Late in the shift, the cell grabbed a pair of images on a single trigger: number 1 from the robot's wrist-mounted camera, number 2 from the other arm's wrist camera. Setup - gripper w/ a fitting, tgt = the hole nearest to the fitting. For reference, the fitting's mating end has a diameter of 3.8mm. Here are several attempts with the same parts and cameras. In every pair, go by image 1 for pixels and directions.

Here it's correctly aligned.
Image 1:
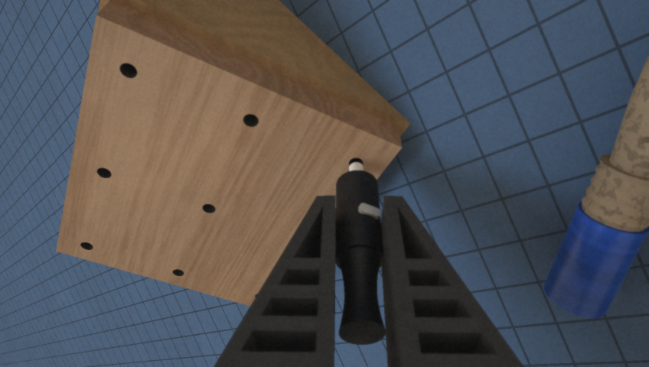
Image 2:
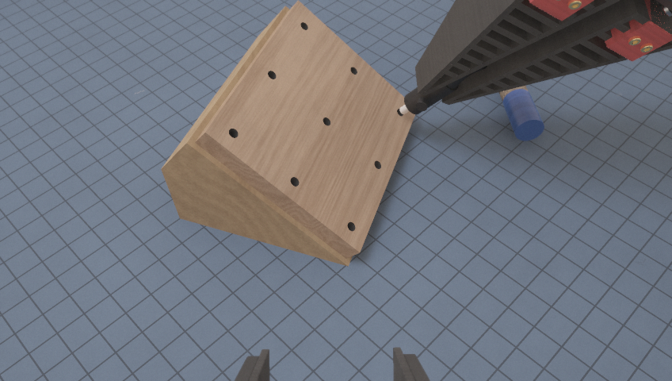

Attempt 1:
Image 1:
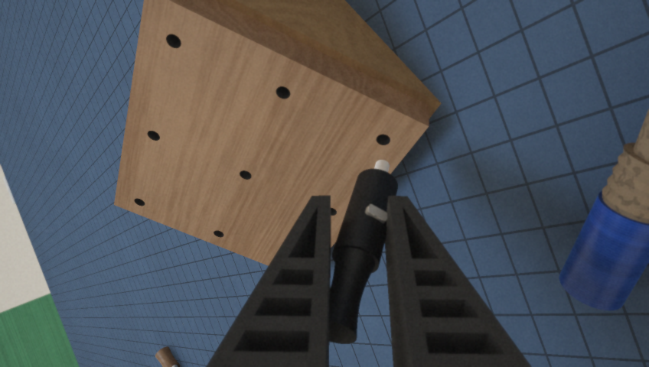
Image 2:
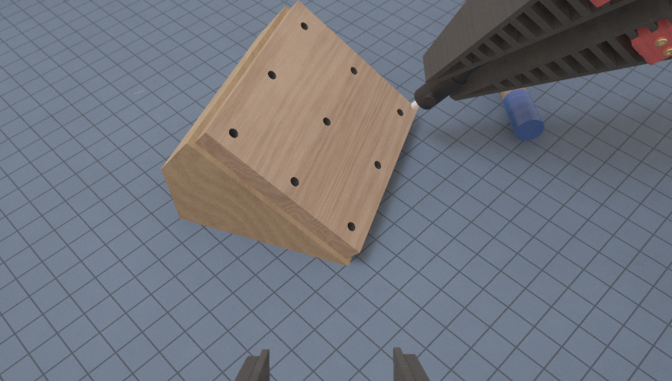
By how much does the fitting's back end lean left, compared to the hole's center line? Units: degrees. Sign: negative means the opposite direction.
6

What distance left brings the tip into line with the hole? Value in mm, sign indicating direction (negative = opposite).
0.8

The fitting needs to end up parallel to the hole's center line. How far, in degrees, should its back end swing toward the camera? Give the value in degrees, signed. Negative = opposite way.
2

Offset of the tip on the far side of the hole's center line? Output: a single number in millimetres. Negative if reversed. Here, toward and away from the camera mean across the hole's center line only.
1.0
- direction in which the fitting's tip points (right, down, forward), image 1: [0.27, -0.70, 0.66]

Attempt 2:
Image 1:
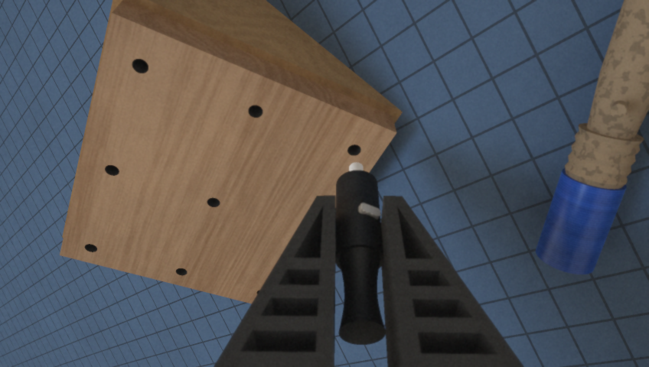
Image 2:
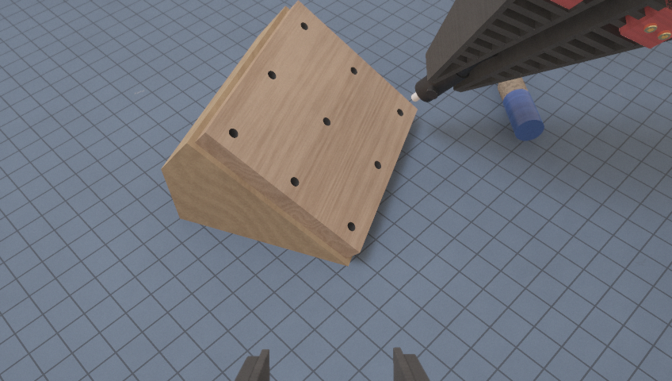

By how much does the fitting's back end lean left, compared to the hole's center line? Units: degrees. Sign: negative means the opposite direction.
4

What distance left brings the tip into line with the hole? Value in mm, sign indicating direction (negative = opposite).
-0.2

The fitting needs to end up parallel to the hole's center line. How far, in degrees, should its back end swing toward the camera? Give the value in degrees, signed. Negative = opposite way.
3

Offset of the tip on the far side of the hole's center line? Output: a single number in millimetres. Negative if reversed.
-2.1
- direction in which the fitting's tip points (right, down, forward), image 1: [0.02, -0.68, 0.73]
